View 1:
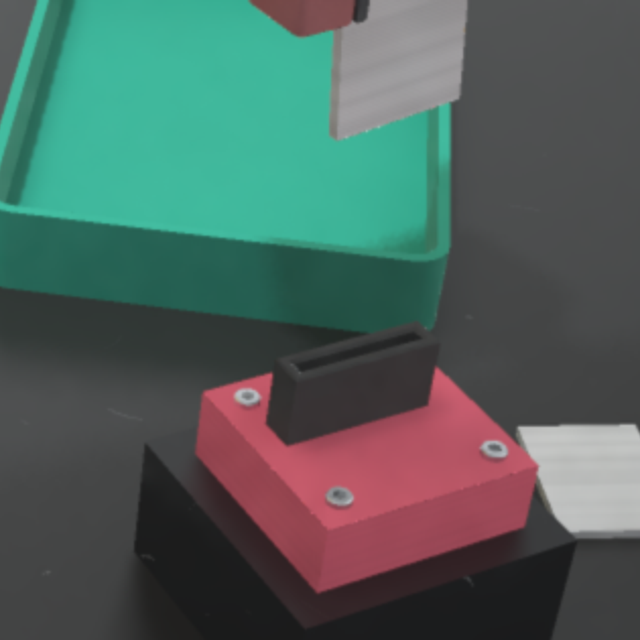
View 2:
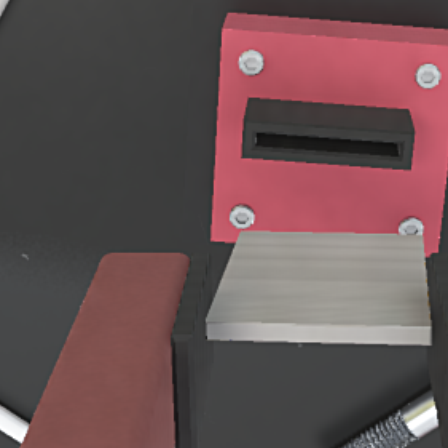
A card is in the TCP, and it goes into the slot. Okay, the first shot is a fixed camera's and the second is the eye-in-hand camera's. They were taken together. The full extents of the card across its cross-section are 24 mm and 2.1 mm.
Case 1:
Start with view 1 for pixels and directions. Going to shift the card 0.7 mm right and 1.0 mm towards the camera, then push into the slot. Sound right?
No. Tilt the card's back end 5° right, pivoting on its leading end. Turn it 4° clockwise, as seen from its back end. Then make that move, and push it straight in.
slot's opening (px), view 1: (358, 349)
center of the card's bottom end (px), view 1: (394, 117)
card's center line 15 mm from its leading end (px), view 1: (400, 28)
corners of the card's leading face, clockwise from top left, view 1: (328, 136), (450, 94), (459, 99), (336, 142)
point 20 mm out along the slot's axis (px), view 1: (376, 248)
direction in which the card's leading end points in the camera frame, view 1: [0.03, 0.80, 0.60]
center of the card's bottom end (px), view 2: (331, 239)
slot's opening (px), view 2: (327, 145)
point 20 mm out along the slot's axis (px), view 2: (328, 187)
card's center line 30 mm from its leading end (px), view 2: (318, 326)
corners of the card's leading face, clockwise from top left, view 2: (240, 230), (422, 234), (422, 249), (241, 245)
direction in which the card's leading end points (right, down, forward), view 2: [0.05, -0.23, 0.97]
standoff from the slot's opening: 43.3 mm
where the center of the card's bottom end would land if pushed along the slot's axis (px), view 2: (329, 139)
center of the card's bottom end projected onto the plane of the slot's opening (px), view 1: (355, 345)

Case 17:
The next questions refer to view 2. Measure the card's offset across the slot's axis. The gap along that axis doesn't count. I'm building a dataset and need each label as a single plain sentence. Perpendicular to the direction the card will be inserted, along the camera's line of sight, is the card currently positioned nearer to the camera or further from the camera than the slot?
It is positioned nearer to the camera.
